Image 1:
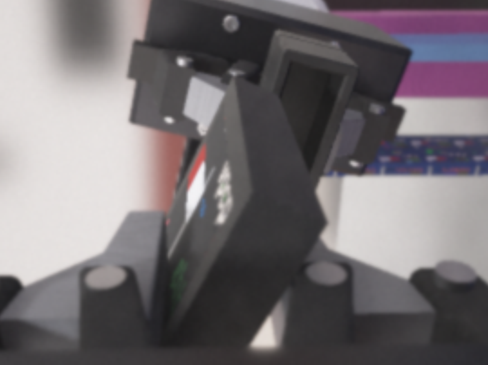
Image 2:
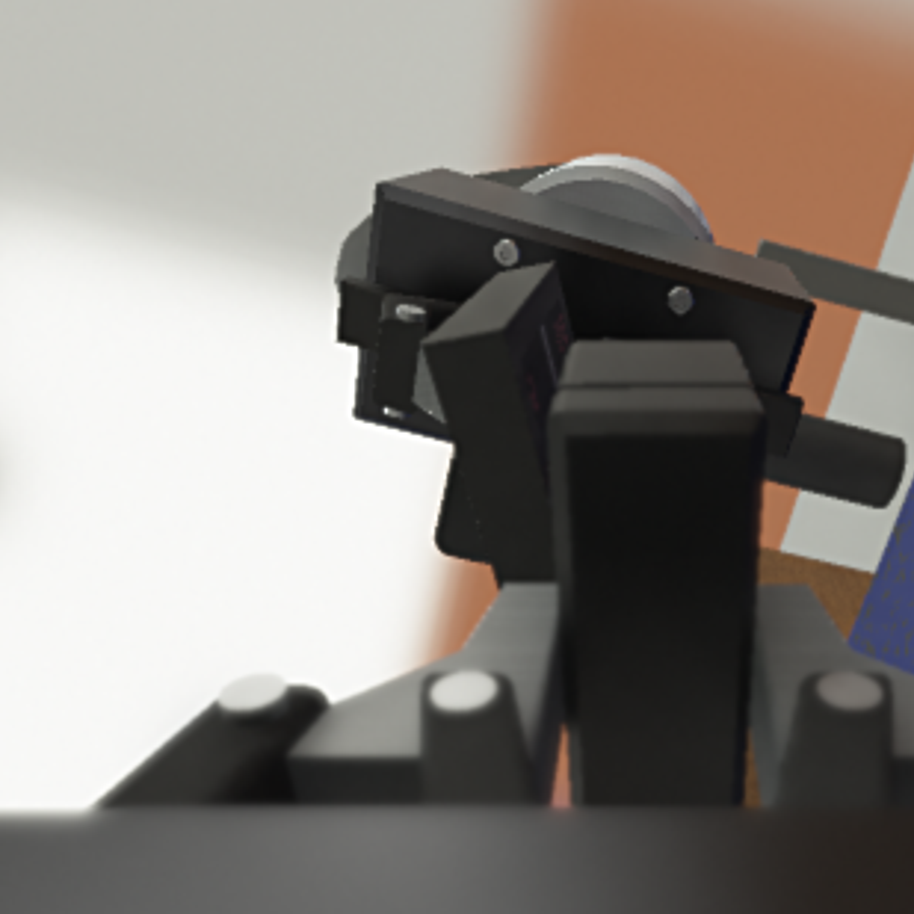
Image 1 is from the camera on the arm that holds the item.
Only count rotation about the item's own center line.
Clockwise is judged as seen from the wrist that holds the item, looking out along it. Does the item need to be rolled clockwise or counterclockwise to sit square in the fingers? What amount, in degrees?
Counterclockwise, 26°

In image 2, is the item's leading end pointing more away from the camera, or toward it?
Toward

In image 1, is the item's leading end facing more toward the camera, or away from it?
Away

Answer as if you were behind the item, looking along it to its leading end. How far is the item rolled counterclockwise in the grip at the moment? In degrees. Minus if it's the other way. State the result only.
-26
